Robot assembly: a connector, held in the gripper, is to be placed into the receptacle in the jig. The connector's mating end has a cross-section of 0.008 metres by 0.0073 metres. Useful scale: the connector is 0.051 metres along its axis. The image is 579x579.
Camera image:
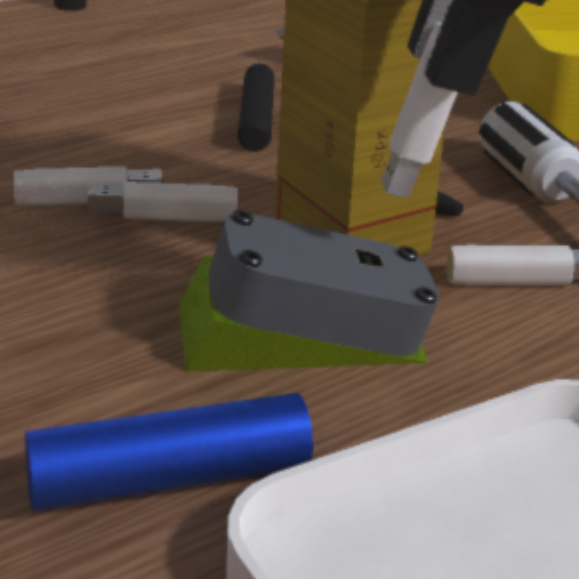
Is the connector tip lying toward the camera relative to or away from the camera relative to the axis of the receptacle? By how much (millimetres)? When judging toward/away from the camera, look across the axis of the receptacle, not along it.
0.0 mm
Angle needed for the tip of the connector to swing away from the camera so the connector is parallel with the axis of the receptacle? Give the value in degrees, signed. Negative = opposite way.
0
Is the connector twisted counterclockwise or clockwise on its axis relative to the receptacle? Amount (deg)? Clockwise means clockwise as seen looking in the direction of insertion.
Can't tell exactly from this view: probably between 11 deg clockwise and 23 deg counterclockwise. A closer look or another angle would help.
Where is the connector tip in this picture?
[395, 190]
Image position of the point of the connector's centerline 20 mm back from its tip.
[418, 129]
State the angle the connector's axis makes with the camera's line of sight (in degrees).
68
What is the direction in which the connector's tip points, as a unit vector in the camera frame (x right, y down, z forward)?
[-0.30, 0.89, 0.34]
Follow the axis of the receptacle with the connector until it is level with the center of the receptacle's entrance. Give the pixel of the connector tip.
[369, 258]
